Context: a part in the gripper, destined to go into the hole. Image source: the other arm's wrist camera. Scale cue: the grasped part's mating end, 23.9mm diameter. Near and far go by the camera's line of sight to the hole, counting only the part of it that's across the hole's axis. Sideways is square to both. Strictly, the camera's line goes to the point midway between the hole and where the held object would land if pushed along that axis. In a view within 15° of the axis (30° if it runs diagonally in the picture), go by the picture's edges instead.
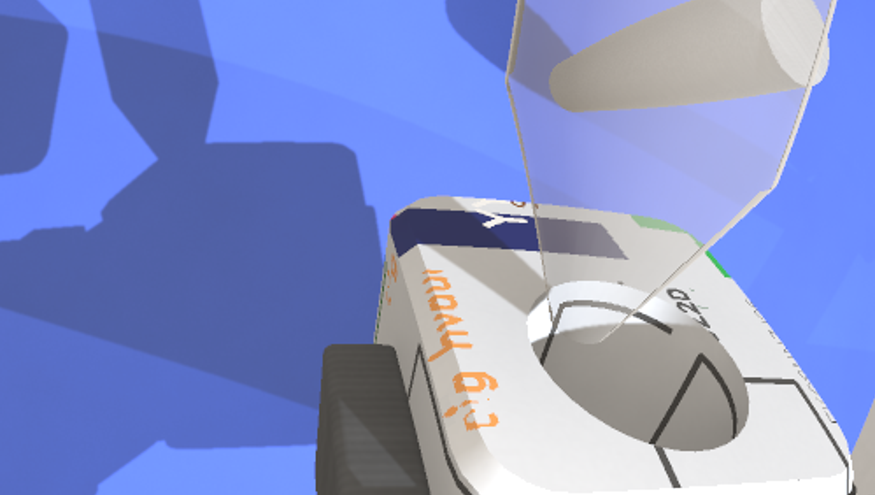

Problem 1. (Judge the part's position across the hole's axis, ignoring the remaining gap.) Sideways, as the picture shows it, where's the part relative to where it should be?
Too far left
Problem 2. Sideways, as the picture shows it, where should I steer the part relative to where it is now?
Further right
